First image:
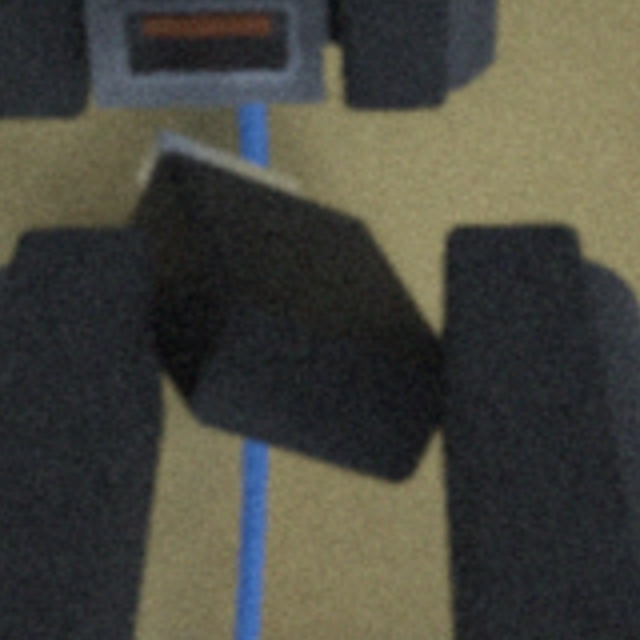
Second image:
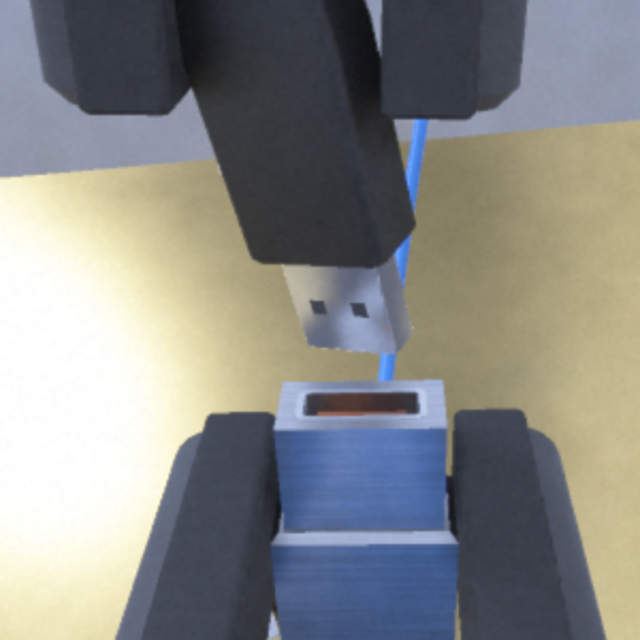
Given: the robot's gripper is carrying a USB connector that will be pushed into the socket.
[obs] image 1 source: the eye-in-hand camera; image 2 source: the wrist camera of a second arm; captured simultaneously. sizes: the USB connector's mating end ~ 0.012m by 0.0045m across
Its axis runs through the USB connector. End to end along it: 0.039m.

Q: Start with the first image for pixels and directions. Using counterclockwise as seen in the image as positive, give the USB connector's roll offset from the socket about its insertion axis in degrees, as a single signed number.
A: -27
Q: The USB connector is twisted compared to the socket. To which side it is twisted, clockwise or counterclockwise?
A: Clockwise
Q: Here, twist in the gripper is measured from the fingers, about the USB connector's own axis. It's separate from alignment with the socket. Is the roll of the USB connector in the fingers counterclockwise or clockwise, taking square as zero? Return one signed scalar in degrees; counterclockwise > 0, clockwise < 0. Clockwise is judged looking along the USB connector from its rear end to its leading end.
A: -26
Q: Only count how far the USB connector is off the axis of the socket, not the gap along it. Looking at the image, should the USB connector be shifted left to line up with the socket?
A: Yes
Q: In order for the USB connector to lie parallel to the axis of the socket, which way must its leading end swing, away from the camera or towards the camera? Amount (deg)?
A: Towards, 8°
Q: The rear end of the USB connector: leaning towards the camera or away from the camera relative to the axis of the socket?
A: Towards
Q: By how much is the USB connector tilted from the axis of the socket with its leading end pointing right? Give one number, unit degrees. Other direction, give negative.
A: -11
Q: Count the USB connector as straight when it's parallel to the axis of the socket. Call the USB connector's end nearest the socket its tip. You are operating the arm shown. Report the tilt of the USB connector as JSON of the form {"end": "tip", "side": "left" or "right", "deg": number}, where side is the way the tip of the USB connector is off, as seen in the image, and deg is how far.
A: {"end": "tip", "side": "left", "deg": 11}
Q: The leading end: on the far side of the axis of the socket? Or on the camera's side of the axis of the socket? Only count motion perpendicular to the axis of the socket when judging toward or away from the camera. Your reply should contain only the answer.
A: Far side
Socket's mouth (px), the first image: (206, 42)
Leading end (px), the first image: (217, 178)
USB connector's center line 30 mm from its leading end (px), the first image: (295, 339)
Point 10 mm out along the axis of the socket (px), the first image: (202, 98)
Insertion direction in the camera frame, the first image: [-0.01, -0.60, 0.80]
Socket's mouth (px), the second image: (361, 404)
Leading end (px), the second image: (360, 340)
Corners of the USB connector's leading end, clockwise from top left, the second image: (325, 326), (414, 333), (397, 356), (307, 348)
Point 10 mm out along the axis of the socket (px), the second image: (358, 317)
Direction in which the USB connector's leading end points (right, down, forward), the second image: [0.23, 0.71, 0.67]
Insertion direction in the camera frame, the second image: [0.02, 0.80, 0.60]
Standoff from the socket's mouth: 2.5 mm
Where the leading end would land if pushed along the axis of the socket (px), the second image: (361, 360)
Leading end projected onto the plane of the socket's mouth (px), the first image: (217, 164)
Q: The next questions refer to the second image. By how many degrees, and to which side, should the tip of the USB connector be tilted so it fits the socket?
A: 12° to the left
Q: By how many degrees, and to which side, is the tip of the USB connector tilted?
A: 12° to the right
